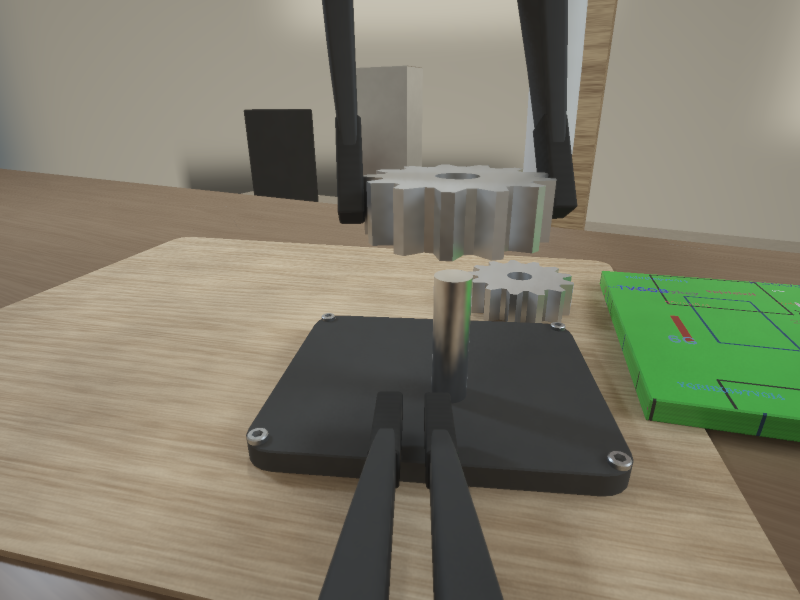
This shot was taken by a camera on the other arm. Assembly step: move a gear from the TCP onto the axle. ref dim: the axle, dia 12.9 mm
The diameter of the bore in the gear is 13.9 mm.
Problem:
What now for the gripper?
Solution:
It's lined up and straight, so push it straight on.
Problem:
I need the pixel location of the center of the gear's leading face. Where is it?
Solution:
[455, 233]
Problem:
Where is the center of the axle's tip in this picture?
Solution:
[453, 275]
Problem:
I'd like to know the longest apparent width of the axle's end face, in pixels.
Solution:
39 px
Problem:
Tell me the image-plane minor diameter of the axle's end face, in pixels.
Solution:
13 px
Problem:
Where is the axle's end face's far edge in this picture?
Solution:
[453, 269]
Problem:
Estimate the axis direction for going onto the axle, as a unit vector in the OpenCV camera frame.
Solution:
[0.01, 0.92, 0.38]
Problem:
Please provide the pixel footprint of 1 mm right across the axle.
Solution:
3.0
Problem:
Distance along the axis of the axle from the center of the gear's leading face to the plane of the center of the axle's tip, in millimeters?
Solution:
14 mm
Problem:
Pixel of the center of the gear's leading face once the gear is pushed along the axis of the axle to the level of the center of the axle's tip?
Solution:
[453, 275]
